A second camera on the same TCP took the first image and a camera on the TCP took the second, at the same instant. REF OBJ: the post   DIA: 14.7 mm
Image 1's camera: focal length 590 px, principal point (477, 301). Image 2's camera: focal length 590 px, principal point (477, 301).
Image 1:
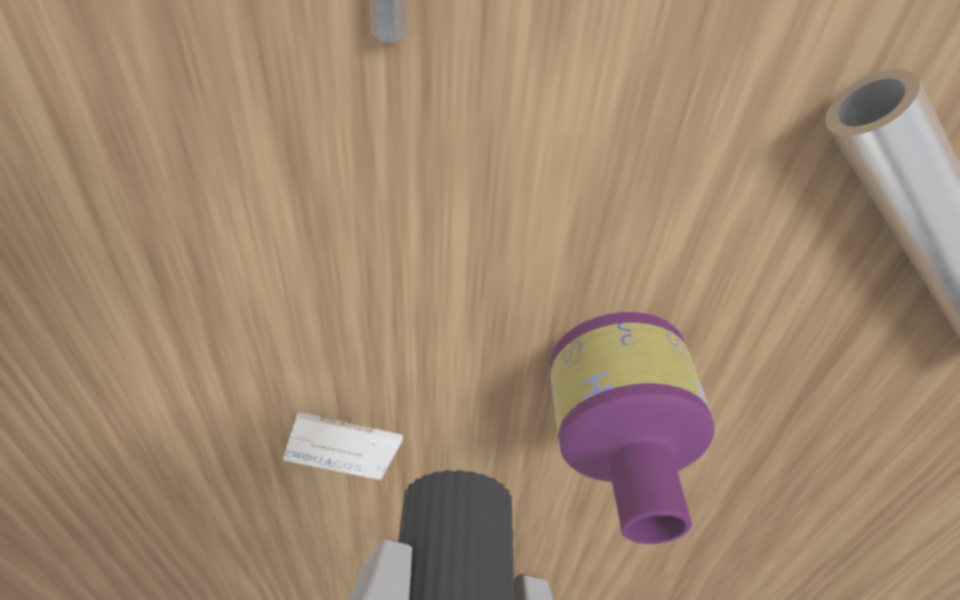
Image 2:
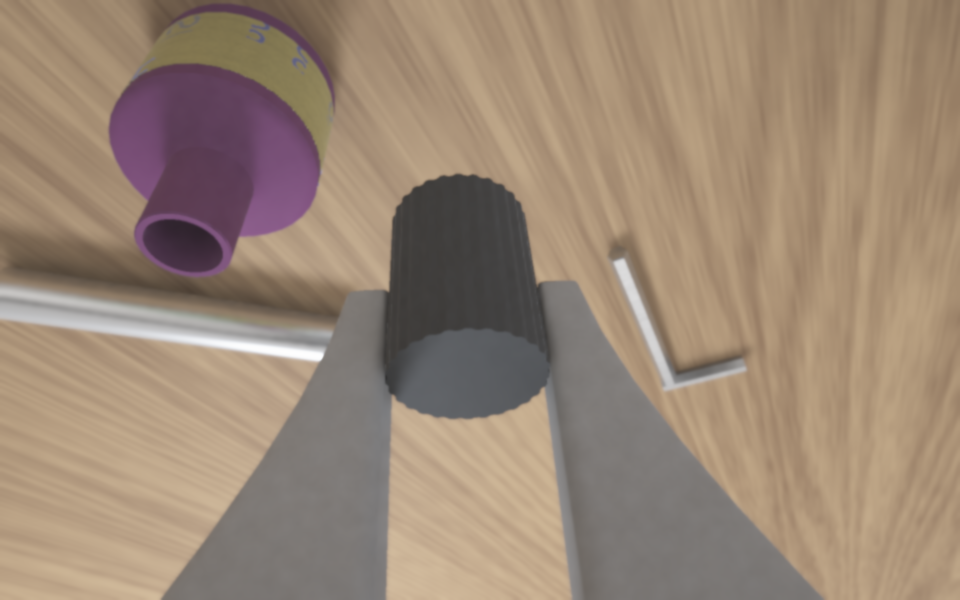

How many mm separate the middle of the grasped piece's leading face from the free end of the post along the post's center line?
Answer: 2.4 mm
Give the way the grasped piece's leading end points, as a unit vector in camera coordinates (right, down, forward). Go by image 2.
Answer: [-0.06, -0.76, 0.64]
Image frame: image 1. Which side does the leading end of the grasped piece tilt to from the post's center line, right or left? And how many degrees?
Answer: 1.3° right
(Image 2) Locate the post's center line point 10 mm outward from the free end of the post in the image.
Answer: (163, 294)
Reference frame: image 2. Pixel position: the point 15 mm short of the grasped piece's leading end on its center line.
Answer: (463, 302)
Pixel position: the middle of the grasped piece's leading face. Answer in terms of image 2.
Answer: (459, 227)
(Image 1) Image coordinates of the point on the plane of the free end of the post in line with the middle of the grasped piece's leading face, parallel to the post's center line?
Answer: (458, 488)
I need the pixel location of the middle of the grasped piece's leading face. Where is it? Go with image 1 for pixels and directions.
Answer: (457, 499)
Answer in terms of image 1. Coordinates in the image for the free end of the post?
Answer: (656, 529)
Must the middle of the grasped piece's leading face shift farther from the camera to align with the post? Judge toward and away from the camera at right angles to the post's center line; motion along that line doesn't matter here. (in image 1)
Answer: yes
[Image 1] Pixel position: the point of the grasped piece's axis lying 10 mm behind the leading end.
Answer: (455, 552)
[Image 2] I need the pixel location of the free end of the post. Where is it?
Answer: (183, 247)
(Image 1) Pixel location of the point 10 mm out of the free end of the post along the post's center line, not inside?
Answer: (668, 577)
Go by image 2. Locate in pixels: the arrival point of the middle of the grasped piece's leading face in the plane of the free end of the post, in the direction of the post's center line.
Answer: (459, 216)
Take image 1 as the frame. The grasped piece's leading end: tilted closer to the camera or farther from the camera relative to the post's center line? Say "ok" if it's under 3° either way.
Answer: ok
